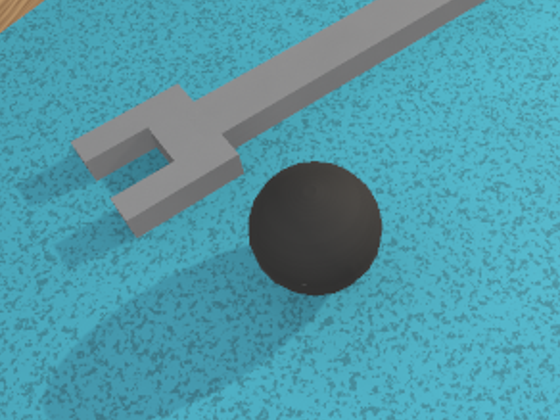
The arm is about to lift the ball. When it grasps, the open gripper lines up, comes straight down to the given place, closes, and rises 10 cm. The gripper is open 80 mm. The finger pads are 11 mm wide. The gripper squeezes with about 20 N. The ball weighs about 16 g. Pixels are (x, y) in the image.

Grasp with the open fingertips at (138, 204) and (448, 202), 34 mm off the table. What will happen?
It slips out of the fingers as they lift.
